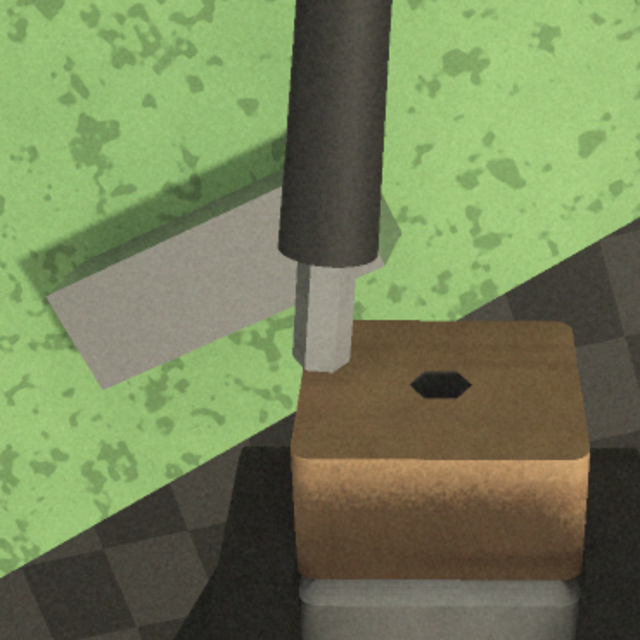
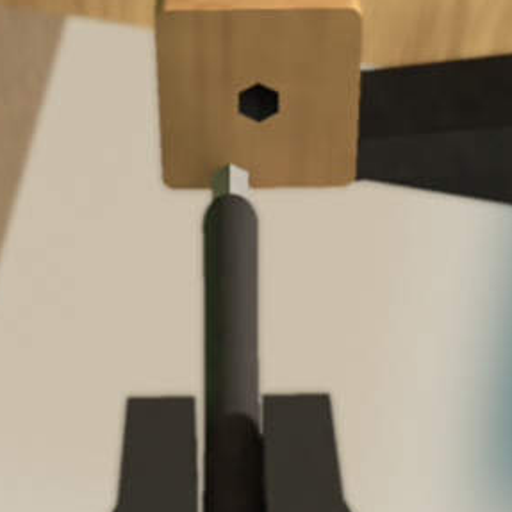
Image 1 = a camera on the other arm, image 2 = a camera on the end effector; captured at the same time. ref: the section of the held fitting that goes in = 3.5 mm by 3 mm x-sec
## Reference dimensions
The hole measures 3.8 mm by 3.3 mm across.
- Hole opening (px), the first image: (440, 384)
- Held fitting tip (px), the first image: (320, 359)
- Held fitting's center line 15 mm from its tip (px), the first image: (335, 128)
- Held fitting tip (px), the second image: (230, 180)
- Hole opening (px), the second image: (258, 102)
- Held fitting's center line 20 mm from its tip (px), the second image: (231, 312)
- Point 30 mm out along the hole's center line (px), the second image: (270, 339)
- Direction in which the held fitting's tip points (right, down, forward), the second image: [-0.02, -0.58, 0.82]
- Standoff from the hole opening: 0 mm
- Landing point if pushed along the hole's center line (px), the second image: (229, 178)
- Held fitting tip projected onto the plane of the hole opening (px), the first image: (321, 364)
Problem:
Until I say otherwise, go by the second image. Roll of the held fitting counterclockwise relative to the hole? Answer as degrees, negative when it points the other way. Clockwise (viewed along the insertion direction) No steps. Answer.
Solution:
0
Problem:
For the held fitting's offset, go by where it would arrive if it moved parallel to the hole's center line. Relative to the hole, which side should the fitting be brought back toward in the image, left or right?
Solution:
Right
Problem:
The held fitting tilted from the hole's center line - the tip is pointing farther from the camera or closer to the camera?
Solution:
Farther
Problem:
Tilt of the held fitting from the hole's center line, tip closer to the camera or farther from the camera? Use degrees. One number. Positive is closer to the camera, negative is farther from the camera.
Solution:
-5
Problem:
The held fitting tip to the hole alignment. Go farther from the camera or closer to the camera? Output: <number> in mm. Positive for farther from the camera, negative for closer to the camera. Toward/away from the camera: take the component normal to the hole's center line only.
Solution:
-7
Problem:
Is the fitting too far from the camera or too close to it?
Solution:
Too far from the camera, by 7 mm.
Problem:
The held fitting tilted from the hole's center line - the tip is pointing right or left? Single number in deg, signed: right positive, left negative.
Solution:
0
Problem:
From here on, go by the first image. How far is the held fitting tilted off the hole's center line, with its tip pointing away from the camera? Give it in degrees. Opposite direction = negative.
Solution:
0
